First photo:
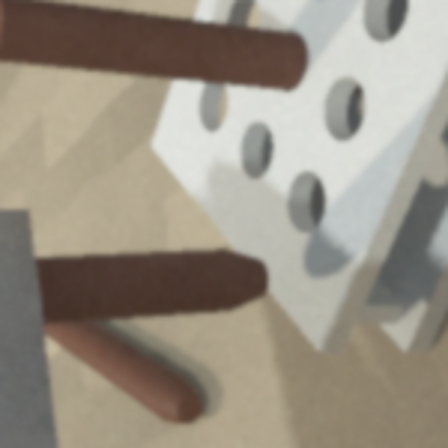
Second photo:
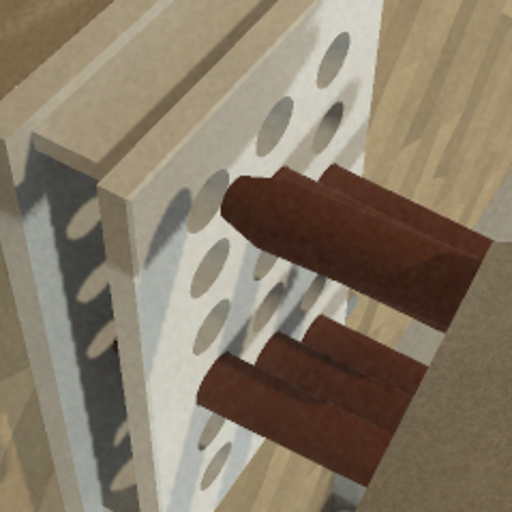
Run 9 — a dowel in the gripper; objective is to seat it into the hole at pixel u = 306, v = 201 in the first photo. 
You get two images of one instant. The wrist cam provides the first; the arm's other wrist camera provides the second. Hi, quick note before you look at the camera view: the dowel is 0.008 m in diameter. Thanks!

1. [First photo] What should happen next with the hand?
Swing the dowel's back end 4 degrees up in the image and 3 degrees closer to the camera, pivoting on its tip. Move the dowel 10.0 mm up in the image and 1.7 mm closer to the camera. Then guide it straight in.
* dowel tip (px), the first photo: [258, 278]
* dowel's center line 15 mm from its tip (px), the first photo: [153, 284]
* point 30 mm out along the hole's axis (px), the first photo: [100, 190]
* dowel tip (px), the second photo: [234, 197]
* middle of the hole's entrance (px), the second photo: [208, 201]
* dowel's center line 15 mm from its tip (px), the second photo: [359, 249]
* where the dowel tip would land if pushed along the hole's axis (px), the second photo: [185, 173]
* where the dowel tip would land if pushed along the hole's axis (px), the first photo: [296, 278]

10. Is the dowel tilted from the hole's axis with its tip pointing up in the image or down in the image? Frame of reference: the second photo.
down

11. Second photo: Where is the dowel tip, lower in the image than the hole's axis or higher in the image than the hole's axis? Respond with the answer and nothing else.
higher

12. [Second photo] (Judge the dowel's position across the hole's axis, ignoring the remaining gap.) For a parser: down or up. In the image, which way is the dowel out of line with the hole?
up
